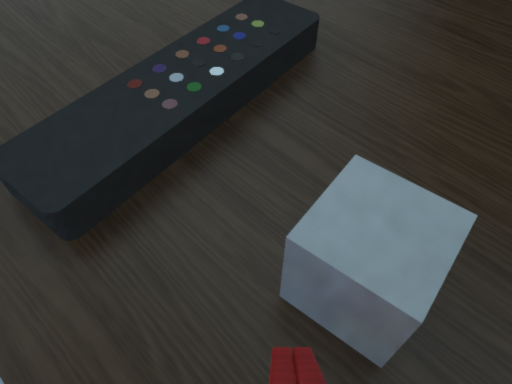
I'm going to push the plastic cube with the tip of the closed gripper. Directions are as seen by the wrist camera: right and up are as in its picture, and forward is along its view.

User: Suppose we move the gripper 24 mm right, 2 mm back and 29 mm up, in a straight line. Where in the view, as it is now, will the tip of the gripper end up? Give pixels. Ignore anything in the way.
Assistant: [376, 274]

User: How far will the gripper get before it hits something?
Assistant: About 19 mm

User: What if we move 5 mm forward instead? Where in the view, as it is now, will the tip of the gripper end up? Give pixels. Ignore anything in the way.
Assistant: [290, 367]

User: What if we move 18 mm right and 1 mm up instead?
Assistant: [353, 373]

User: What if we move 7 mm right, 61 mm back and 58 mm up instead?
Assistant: [389, 151]

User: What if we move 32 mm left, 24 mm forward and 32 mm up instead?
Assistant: [193, 249]
